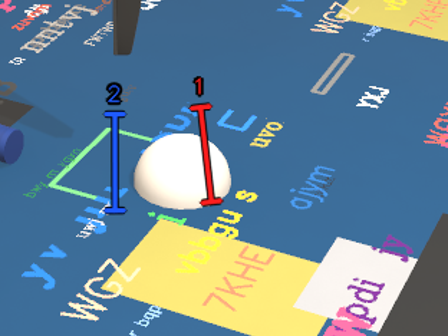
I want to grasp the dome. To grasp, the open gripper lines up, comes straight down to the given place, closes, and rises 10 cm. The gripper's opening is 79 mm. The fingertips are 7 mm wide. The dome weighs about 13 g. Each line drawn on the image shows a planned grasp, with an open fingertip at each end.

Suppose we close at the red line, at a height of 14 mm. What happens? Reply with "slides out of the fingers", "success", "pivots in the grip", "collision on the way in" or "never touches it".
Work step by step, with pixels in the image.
Open fingertips: (200, 107) and (211, 201)
Way in: clear.
The fingers overlap it by 6 mm from their tips.
They meet a corner or a slope.
That's too steep for friction to hold.
Answer: slides out of the fingers
